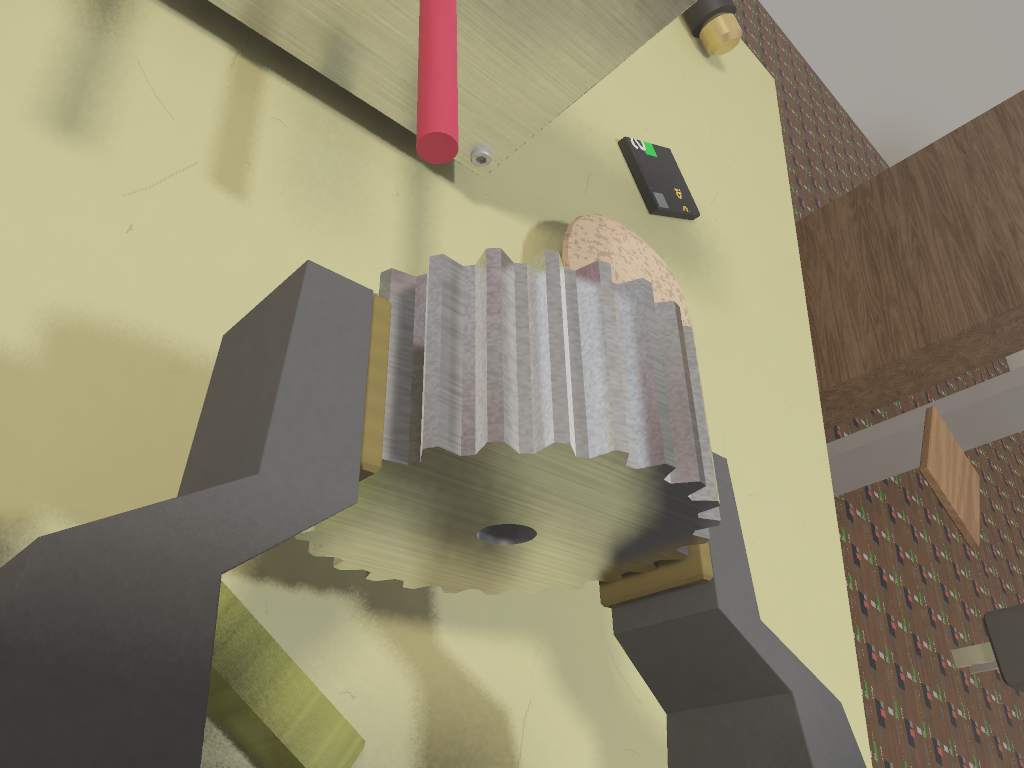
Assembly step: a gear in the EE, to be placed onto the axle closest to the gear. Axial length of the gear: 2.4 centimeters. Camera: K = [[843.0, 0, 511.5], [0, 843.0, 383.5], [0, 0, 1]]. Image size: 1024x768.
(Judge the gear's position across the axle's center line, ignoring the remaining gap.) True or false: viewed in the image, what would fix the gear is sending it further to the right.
False
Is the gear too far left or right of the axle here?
right
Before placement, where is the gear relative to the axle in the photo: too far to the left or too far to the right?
It's too far to the right.
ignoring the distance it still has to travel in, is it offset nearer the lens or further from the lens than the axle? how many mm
further from the lens, 2 mm
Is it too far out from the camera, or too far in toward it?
Too far out from the camera, 2 mm.
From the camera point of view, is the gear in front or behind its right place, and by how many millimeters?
Behind, 2 mm
